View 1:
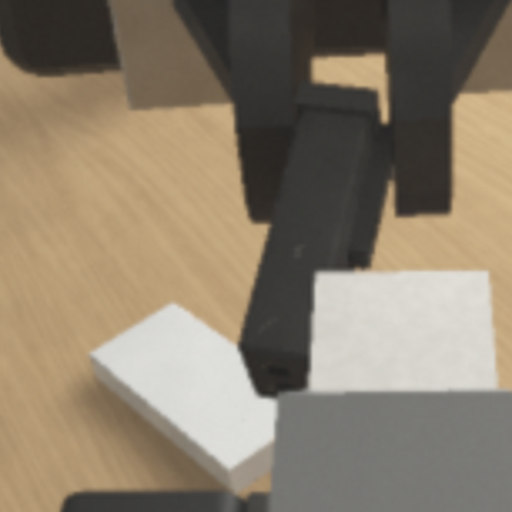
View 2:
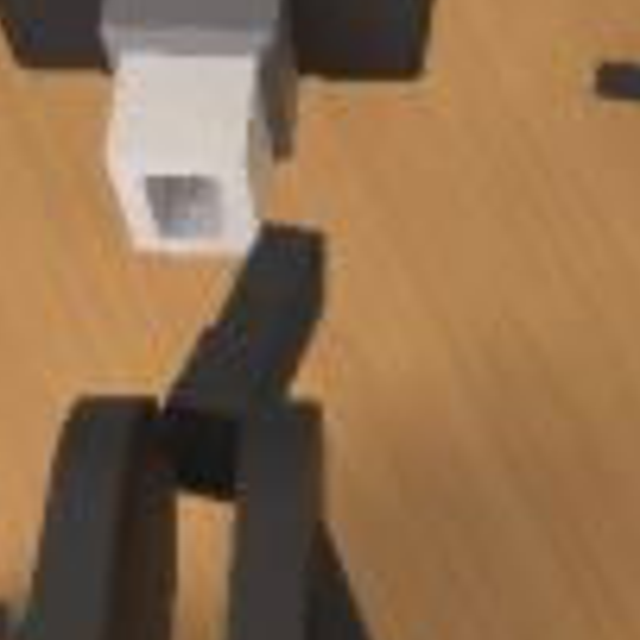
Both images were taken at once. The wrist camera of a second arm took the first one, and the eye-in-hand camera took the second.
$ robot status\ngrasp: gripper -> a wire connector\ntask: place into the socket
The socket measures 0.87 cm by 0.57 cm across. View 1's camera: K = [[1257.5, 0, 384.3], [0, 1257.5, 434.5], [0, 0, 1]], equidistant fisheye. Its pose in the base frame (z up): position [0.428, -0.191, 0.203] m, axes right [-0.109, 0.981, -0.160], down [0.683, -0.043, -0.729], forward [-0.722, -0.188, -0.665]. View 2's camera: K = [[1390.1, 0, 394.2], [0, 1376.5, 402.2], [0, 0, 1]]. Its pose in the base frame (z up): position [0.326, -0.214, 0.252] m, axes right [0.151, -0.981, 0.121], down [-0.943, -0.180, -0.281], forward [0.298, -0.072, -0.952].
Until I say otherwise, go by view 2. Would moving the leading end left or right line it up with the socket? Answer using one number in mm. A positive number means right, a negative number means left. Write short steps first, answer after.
Leading end at (296, 263), socket at (187, 208)
Gap along the axis ≈ 1.7 mm
Pushed straight in, it lands at (297, 244)
Its miss has a component of 113.7 px right
Scale that way ≈ 13.19 px/mm
Offset = 113.7 / 13.19 = 8.6 mm
Answer: -8.6

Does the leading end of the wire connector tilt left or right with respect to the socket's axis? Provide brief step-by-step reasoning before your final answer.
Leading end at (296, 263)
20 mm back along its center line: (210, 450)
If it were straight, that would be at (273, 502)
The difference has a component of 70.0 px left
At about 14.47 px/mm, that's 70.0 / 14.47 = 4.8 mm
Its tail end leans asin(4.8 / 20) = 14° that way, so its leading end points right
Answer: Right

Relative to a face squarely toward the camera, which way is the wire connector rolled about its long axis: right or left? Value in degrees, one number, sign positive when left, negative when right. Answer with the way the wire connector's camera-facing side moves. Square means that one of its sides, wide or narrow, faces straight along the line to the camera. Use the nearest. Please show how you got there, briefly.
Across its leading end, its midline runs from (265, 256) to (327, 269)
Square to the camera, that would run from (266, 249) to (325, 276)
So it's rolled about 19° left
Answer: 19

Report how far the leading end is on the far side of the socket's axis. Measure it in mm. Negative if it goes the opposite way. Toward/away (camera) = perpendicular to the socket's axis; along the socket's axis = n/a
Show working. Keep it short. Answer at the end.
View 2: leading end at (296, 263), socket at (187, 208)
View 1: leading end at (281, 379), socket at (402, 348)
Let g be the gap along the axis, d the offset away from view 2's camera, and s the offset to the right in view 2
s ≈ 8.6 mm
In view 2 it looks 2.9 mm out along the axis: 0.85 g + 0.53 d - 0.03 s = 2.9
In view 1 it looks -1.9 mm out along the axis: 0.73 g - 0.67 d - 0.12 s = -1.9
Solving: g = 1.7 mm, d = 3.2 mm
Answer: 3.2

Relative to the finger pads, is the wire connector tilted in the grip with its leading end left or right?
Right

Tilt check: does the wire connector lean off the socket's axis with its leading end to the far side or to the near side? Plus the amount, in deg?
16 deg to the far side

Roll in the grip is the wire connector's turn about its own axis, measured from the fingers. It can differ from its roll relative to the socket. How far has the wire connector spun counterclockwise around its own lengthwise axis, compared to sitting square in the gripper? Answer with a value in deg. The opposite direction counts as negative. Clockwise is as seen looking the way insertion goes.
-2
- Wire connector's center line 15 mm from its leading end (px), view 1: (329, 187)
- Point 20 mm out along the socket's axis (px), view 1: (400, 148)
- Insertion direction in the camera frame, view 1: [0.00, 0.78, -0.63]
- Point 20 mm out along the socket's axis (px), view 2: (154, 451)
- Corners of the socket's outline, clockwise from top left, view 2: (139, 174), (217, 176), (232, 240), (159, 238)
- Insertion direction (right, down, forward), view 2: [0.05, -0.90, 0.43]
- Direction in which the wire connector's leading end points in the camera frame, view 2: [0.24, -0.71, 0.66]
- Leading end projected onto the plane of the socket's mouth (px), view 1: (279, 399)
